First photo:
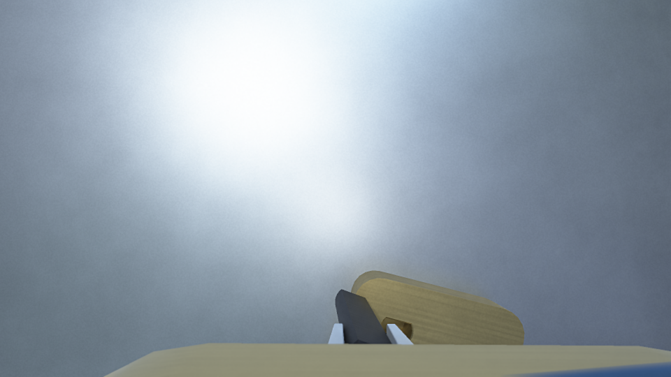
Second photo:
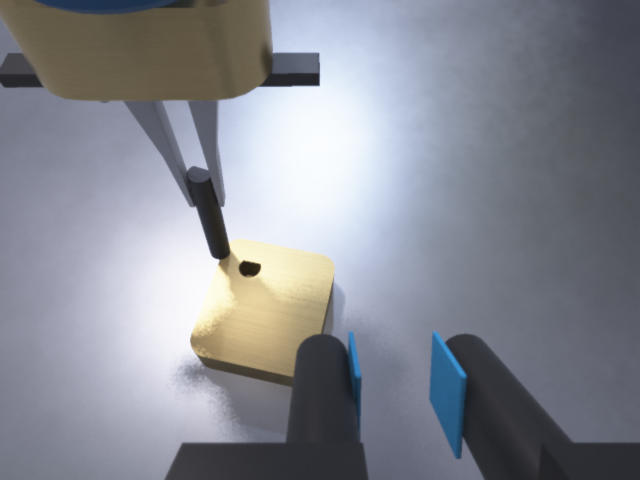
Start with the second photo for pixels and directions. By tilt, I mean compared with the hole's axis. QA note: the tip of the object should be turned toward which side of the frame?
Right
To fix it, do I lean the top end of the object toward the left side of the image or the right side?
Left side
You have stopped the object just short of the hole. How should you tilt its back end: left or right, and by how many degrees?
Left, 2°
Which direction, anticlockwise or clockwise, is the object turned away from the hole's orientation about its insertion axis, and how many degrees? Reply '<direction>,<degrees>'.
clockwise,6
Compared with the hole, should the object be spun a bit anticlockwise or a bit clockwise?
anticlockwise
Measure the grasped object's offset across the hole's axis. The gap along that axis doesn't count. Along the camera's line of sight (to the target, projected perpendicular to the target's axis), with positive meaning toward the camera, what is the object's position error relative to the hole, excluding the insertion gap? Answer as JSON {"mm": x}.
{"mm": -17.0}
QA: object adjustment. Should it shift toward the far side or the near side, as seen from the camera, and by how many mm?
Near side, 17.0 mm
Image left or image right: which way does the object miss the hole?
Image left
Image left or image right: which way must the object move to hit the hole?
Image right
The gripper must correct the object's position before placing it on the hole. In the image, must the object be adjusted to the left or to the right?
To the right
